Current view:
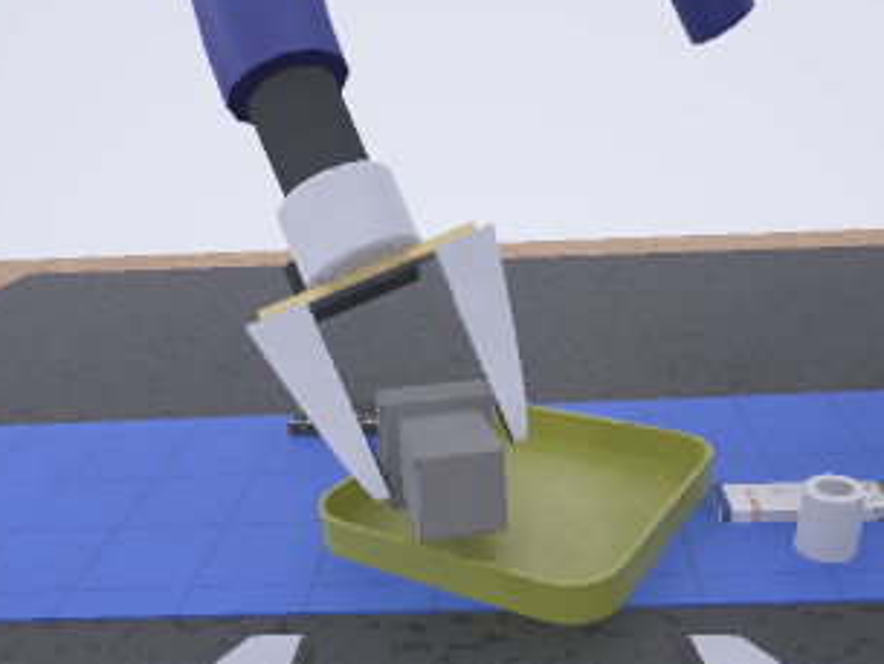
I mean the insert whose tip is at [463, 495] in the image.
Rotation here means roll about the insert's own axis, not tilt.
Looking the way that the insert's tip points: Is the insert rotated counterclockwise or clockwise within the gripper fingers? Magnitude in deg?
counterclockwise, 18°

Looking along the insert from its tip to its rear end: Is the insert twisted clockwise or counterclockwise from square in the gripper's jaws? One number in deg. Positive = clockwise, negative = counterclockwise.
18

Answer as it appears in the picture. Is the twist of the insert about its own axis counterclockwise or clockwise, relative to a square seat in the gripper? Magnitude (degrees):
clockwise, 18°

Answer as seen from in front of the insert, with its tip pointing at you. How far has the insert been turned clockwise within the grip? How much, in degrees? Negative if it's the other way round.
18
